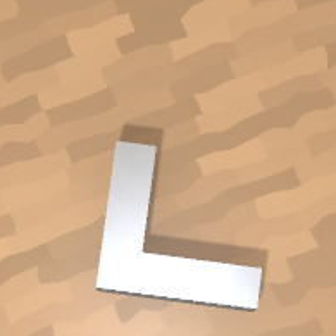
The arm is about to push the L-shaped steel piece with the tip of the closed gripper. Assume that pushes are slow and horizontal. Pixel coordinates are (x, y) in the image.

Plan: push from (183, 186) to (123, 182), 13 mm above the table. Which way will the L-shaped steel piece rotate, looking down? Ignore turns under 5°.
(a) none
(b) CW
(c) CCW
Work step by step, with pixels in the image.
In the image, it goes mostly left.
The center of mass is at (158, 247).
The push's line passes above the center of mass.
Pushing left, above the center of mass, turns it counterclockwise.
Answer: c
